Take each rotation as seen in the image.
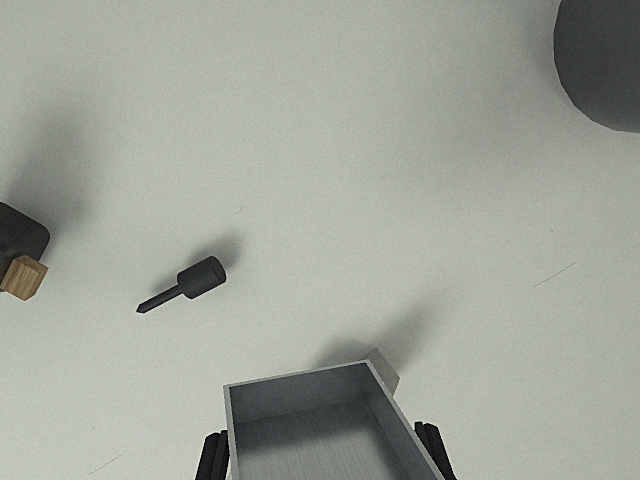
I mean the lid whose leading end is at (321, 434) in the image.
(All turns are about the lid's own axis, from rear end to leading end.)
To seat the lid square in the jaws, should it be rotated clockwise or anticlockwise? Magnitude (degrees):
12.8 degrees clockwise
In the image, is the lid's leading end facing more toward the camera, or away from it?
toward
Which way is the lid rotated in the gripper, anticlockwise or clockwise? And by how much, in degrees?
12.8 degrees anticlockwise
